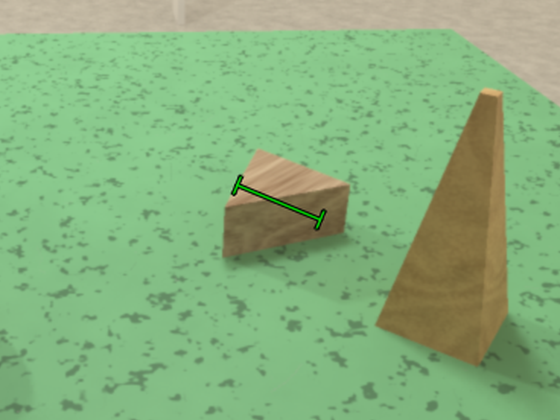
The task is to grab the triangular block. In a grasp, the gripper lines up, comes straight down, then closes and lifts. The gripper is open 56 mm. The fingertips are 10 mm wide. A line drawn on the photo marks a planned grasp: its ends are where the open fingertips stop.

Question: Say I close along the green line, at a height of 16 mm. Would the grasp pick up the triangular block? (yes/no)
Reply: yes
